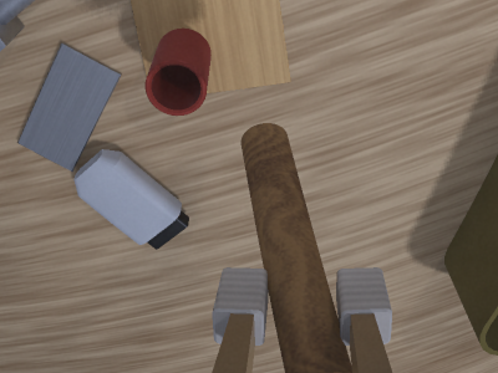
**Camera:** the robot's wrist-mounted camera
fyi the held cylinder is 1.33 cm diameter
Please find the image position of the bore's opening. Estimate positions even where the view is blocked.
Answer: (175, 88)
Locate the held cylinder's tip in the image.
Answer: (264, 138)
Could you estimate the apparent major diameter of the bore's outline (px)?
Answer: 50
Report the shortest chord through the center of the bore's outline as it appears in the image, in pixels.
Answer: 44
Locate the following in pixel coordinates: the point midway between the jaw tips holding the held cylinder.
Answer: (302, 285)
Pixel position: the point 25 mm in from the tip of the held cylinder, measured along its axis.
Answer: (278, 204)
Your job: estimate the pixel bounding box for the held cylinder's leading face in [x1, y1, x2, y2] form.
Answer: [243, 123, 284, 153]
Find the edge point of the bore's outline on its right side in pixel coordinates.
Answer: (200, 91)
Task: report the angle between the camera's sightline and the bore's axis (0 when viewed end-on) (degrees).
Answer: 25.7
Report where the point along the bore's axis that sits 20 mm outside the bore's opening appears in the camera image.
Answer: (169, 116)
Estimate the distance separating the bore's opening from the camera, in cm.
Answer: 21.0 cm
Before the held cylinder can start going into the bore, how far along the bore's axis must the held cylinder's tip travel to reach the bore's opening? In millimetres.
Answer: 33 mm
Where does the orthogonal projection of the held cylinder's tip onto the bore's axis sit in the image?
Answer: (164, 137)
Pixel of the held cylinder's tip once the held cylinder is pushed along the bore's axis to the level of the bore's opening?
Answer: (260, 90)
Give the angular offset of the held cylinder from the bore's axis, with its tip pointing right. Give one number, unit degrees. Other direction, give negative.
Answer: -7.6
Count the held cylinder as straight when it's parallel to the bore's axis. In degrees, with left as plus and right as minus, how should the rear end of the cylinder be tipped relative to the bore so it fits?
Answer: +7.6°
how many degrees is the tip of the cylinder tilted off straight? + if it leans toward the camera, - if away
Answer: +12.6°
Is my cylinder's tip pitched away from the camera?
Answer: No.
